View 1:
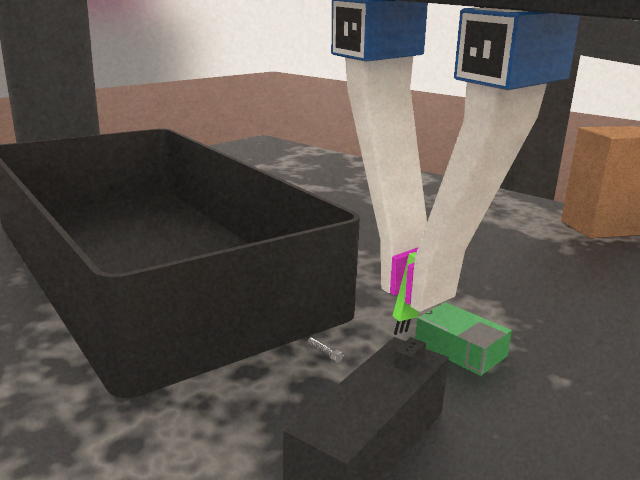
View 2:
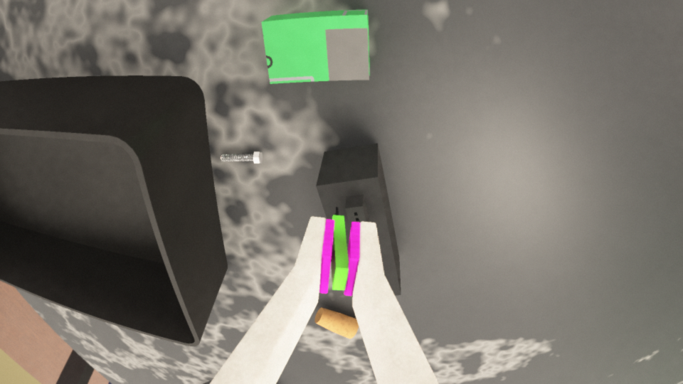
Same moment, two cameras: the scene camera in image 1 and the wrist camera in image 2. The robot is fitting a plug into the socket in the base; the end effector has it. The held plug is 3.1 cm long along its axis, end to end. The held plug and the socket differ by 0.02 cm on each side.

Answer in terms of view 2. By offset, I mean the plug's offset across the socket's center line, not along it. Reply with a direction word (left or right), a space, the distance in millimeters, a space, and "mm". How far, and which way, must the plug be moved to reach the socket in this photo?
right 7 mm
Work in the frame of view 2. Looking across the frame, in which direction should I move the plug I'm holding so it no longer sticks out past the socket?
To the right.
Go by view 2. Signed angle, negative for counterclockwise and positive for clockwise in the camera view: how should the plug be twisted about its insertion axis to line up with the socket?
-20.4°
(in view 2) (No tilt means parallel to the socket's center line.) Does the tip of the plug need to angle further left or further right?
Further right
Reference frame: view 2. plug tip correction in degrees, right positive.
7.3
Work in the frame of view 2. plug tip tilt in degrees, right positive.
-7.3
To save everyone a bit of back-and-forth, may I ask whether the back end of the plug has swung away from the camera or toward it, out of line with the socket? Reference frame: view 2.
Toward
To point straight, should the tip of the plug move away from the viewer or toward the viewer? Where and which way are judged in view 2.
toward
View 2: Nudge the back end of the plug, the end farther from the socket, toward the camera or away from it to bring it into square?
Away from it
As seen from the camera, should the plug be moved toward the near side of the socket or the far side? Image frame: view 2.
far
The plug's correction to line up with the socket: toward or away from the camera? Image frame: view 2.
Away
